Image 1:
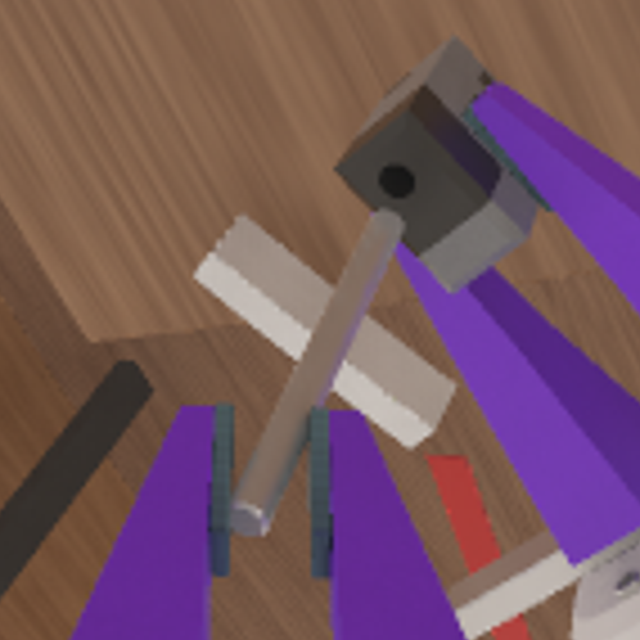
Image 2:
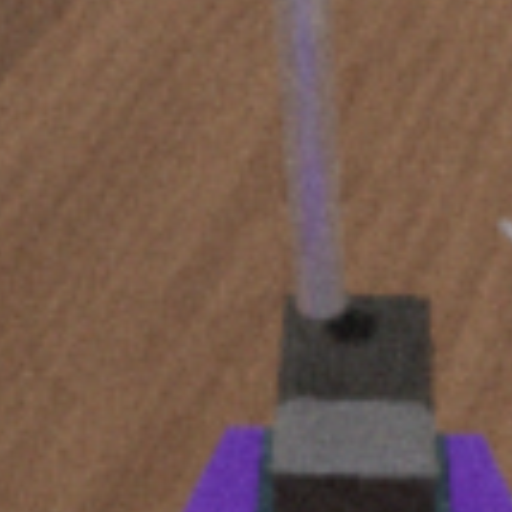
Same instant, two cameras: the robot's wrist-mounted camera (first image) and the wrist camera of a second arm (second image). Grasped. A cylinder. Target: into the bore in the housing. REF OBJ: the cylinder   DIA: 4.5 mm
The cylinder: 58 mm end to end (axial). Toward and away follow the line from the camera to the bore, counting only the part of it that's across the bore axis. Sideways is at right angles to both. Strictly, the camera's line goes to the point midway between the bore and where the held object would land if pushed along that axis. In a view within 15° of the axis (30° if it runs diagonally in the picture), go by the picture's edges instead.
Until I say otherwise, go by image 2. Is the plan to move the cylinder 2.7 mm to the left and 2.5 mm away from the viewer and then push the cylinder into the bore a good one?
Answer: No. That move goes the wrong way. Swing the cylinder's rear end 3° to the right and 3° away from the viewer, pivoting on its tip. Shift the cylinder 2.7 mm to the right and 2.5 mm away from the viewer. Then slide it straight in.
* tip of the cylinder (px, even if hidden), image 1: (387, 223)
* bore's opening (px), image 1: (396, 181)
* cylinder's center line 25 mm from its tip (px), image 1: (334, 333)
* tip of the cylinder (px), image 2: (321, 305)
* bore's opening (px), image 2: (351, 326)
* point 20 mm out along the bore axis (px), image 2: (356, 147)
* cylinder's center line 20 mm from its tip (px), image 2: (309, 123)
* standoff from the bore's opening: 4.7 mm
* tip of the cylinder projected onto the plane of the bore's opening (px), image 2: (321, 344)
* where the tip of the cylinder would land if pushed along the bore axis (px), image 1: (395, 207)
